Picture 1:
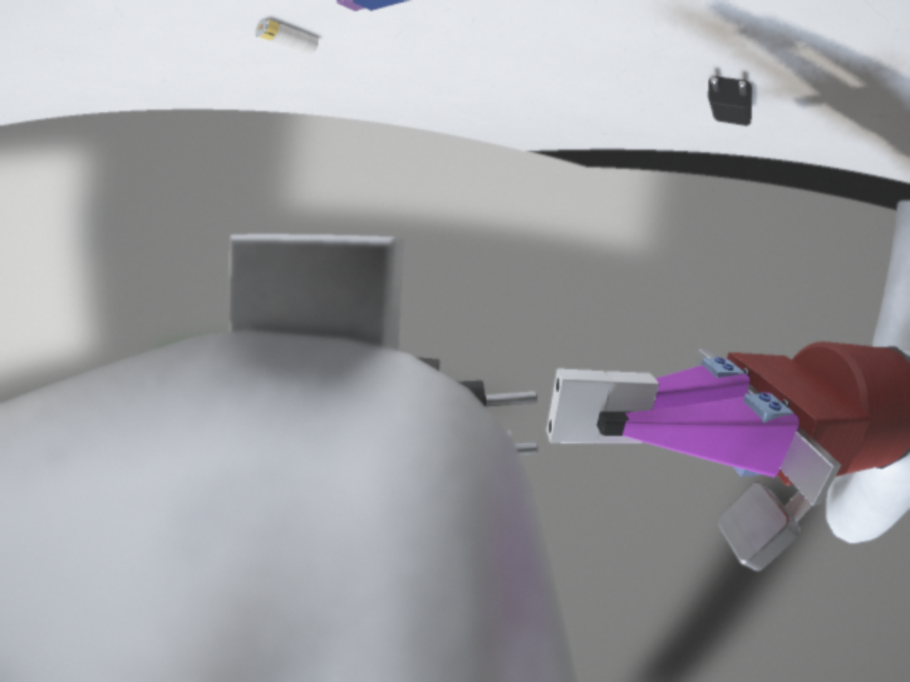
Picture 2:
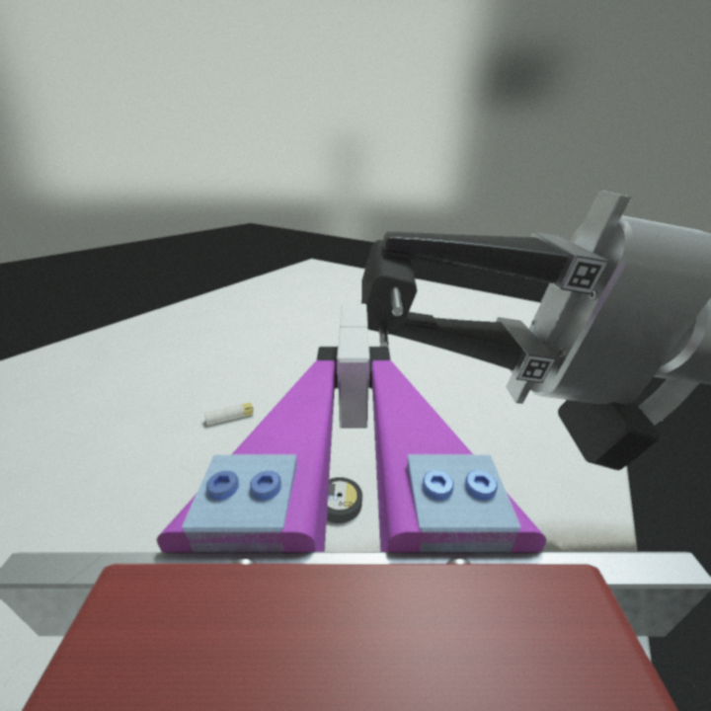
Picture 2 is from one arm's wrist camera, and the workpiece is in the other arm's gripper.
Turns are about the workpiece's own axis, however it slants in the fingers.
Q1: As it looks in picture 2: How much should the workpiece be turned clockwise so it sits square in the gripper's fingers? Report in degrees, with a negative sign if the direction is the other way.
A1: -5
